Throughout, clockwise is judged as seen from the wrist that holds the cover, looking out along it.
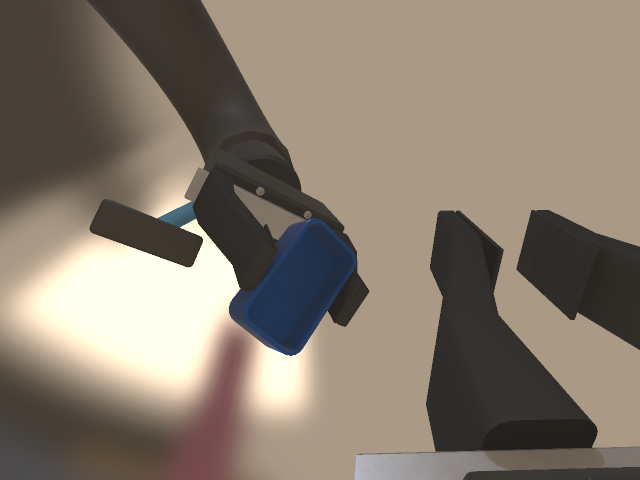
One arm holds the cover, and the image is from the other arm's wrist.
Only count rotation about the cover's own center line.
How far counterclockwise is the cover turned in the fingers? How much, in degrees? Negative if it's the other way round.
18.4
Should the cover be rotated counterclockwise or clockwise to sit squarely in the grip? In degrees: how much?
18.4° clockwise
